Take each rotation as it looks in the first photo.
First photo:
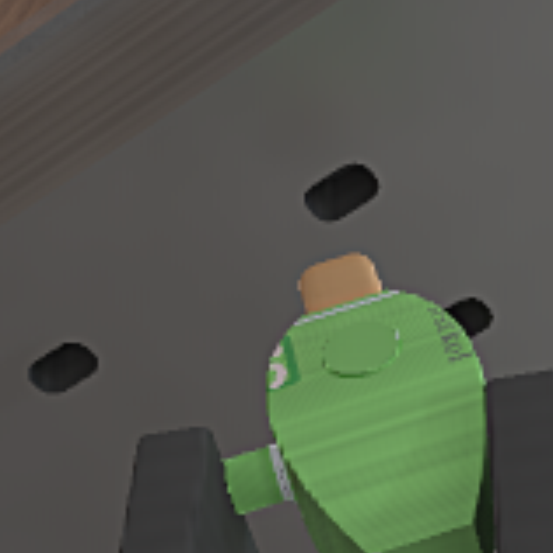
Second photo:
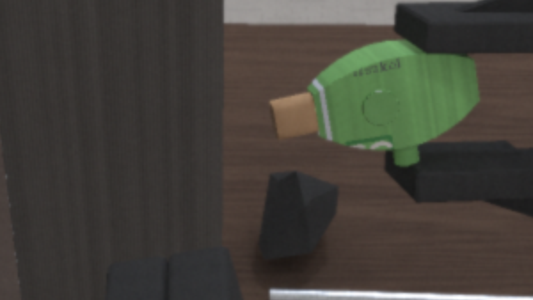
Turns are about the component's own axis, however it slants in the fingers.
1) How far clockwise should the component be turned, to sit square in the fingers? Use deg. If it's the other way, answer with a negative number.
0
